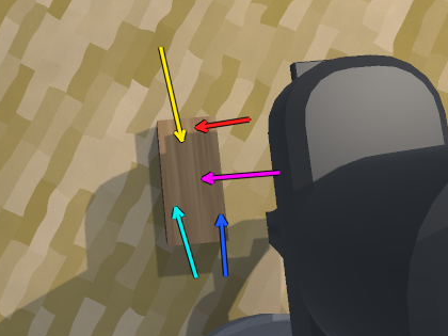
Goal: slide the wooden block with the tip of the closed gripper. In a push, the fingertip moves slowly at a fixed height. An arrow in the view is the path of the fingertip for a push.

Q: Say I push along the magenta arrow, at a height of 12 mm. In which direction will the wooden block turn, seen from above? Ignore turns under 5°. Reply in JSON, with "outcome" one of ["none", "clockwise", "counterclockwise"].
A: {"outcome": "none"}
